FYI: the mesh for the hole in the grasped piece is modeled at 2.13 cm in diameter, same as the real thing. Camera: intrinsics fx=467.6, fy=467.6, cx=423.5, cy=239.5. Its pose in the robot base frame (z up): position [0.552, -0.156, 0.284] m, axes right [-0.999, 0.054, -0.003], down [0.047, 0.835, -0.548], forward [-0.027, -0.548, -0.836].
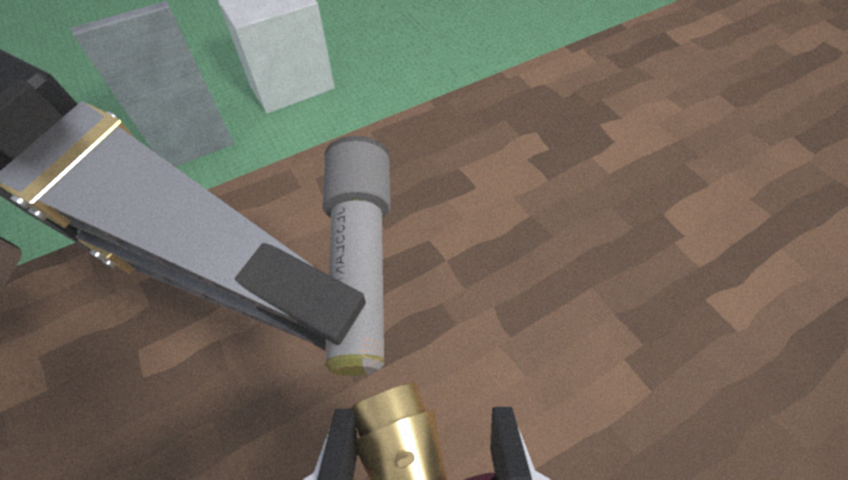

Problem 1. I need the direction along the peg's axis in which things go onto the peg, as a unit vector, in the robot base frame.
[0.00, -0.99, 0.11]

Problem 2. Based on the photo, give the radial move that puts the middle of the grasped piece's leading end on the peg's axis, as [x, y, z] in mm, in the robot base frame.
[9.0, 1.1, 9.4]

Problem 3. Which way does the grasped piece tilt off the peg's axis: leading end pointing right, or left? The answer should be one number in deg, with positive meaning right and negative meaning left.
-17

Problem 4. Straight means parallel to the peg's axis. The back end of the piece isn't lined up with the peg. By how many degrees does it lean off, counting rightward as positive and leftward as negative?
+17°

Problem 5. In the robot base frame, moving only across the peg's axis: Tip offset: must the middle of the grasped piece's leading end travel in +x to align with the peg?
Yes

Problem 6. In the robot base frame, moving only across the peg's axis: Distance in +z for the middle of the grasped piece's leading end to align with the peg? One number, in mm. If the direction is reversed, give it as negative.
9.4

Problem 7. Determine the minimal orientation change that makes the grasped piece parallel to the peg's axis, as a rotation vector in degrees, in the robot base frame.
[3, -2, -17]

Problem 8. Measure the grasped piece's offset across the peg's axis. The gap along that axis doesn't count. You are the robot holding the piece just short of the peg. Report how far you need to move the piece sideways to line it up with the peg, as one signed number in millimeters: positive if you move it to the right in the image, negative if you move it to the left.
-9.9 mm

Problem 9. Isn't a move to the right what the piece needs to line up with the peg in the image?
No

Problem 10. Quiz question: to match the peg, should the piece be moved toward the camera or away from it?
Toward it

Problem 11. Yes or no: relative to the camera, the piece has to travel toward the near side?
Yes
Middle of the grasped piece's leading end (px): [384, 395]
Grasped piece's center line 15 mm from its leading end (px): [398, 439]
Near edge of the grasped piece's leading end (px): [385, 390]
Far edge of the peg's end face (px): [355, 375]
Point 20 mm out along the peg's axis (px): [354, 435]
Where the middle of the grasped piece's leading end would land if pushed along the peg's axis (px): [383, 375]
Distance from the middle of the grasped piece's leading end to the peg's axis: 13.1 mm
